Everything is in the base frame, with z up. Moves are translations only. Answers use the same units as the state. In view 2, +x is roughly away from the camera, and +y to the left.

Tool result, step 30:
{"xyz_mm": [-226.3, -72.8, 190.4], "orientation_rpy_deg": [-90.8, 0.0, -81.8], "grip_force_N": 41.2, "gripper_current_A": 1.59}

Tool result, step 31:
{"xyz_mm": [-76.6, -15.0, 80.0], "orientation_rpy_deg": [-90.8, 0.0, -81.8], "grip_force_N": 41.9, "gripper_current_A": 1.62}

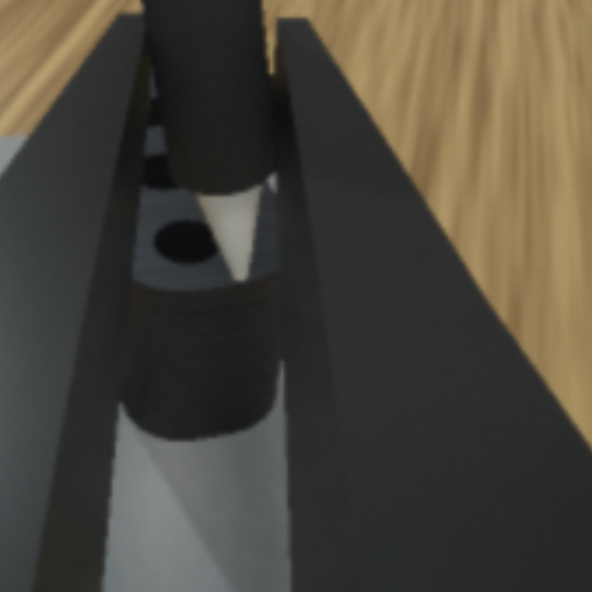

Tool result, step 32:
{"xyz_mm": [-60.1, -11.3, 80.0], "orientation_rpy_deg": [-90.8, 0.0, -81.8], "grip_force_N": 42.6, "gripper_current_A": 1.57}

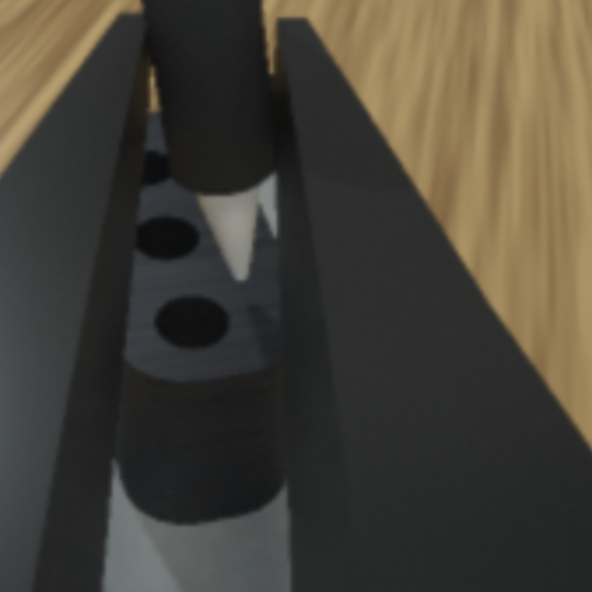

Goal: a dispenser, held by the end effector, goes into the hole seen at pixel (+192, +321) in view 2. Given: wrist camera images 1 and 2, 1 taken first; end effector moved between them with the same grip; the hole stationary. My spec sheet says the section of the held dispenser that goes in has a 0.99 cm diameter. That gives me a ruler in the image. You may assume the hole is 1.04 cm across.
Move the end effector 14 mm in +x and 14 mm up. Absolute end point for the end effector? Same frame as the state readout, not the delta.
[-46.1, -11.3, 94.0]
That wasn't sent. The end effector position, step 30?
[-226.3, -72.8, 190.4]
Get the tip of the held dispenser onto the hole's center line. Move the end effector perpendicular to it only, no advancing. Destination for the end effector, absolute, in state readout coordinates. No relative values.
[-67.1, -5.7, 80.0]
